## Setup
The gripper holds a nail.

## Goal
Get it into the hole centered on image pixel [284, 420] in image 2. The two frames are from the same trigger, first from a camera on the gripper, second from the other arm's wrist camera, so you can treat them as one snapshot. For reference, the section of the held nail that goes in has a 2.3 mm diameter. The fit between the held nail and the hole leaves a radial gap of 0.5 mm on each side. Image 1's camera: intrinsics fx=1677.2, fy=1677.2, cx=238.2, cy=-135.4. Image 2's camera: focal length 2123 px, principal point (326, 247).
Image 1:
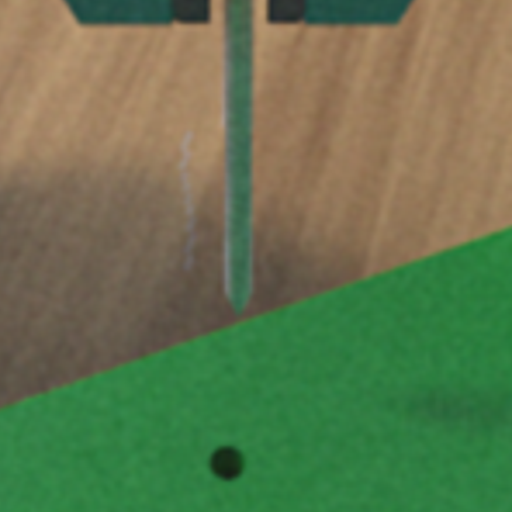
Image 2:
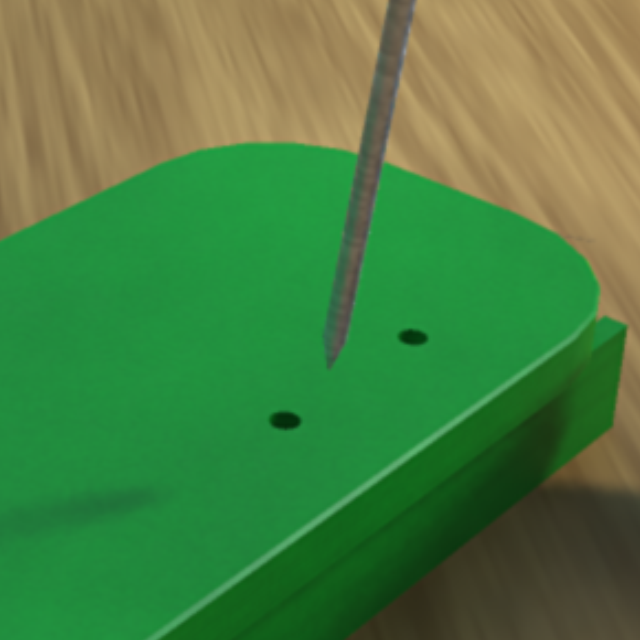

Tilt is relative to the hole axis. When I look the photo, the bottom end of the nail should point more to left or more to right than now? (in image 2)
right

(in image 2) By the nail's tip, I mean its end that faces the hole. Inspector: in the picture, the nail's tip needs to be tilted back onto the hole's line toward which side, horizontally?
Right

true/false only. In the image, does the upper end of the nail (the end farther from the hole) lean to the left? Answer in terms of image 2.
false

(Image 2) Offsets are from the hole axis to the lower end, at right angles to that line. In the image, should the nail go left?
Yes

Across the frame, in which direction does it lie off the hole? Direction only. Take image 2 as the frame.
right

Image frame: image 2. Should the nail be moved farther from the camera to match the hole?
Yes

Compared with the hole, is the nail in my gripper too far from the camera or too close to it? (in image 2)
It's too close to the camera.

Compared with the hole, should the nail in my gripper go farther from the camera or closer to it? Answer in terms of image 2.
It should go farther from the camera.

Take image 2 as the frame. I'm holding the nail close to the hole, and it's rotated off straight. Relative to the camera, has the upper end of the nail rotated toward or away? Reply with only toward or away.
toward

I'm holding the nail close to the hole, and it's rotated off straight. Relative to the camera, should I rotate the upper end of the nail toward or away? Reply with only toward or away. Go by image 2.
away
